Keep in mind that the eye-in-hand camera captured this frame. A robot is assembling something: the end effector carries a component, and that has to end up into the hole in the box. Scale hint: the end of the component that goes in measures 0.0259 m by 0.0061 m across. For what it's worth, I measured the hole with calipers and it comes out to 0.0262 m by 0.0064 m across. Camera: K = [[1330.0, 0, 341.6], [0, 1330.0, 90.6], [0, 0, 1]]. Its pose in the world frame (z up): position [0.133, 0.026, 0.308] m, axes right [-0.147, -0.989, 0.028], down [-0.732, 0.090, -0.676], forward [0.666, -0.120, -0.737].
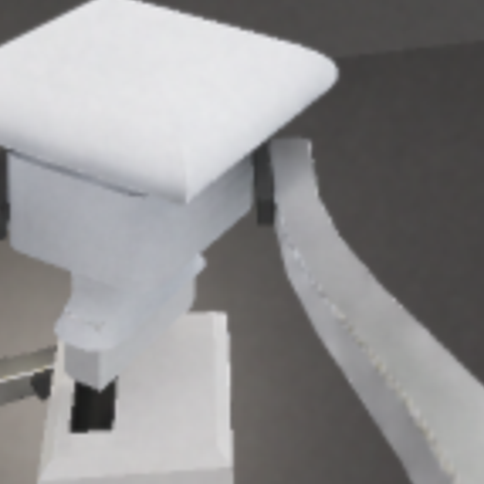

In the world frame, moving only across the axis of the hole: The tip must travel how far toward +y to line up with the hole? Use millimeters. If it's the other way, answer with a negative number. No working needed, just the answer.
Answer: 5.8
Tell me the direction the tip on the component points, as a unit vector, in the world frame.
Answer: [-0.36, 0.12, -0.92]
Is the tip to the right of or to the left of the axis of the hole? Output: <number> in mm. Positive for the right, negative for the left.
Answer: 5.8
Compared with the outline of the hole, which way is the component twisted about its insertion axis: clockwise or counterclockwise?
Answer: It's twisted clockwise.
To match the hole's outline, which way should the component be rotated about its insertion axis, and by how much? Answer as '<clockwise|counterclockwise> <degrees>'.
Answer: counterclockwise 31
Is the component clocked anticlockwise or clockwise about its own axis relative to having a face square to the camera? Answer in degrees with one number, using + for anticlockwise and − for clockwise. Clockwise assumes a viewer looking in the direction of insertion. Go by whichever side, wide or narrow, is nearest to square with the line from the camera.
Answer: -33
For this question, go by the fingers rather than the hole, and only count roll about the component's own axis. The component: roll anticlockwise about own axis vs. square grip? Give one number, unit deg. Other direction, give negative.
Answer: -31
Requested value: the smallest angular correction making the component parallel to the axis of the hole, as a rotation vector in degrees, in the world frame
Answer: [-5, 0, 2]
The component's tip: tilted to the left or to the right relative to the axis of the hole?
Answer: Left
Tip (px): (132, 340)
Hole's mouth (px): (96, 375)
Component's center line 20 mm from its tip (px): (135, 227)
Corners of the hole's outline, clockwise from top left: (82, 325), (122, 323), (113, 430), (68, 433)
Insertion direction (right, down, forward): [0.01, 0.90, 0.44]
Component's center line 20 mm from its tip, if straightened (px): (121, 228)
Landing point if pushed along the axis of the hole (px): (135, 372)
